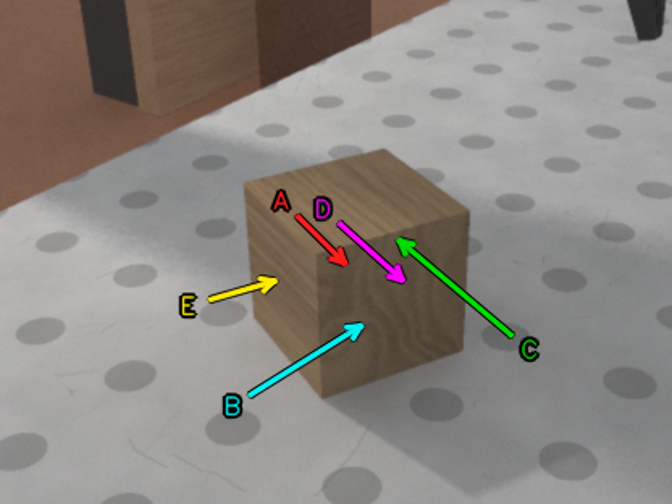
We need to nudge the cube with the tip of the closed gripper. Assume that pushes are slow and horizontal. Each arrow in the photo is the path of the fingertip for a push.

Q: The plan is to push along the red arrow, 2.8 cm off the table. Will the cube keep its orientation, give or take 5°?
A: Yes
